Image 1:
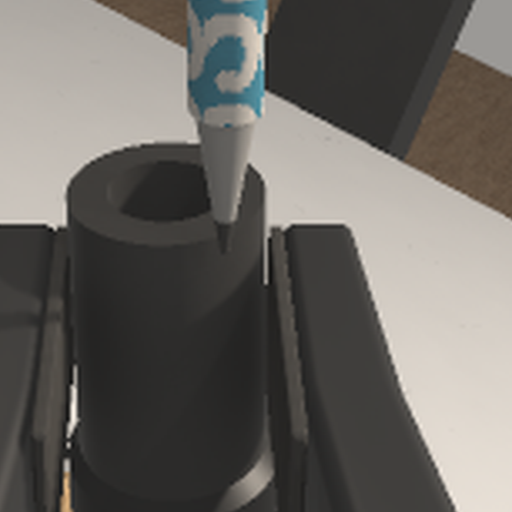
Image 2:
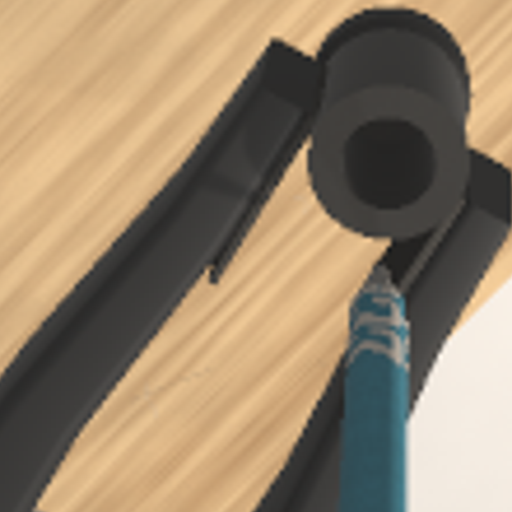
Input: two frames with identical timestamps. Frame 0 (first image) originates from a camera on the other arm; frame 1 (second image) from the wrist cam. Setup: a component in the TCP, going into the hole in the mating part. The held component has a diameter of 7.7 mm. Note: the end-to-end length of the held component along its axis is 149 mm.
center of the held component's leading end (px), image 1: (224, 252)
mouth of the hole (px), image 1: (165, 190)
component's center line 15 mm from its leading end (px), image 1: (225, 126)
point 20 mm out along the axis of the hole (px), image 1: (160, 30)
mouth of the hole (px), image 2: (388, 164)
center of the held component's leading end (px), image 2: (378, 261)
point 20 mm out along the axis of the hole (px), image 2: (387, 210)
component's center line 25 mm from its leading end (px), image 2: (377, 335)
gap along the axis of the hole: 0.2 mm
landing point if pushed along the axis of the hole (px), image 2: (378, 260)
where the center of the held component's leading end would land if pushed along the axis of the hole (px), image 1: (224, 253)
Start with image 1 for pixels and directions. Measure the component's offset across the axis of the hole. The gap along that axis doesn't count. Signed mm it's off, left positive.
-6.3 mm
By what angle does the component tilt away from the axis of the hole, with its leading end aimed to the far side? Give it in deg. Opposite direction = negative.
+2
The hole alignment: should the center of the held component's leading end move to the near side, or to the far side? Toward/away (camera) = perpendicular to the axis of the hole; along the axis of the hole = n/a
far side
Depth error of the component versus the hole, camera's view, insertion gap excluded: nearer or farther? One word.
nearer
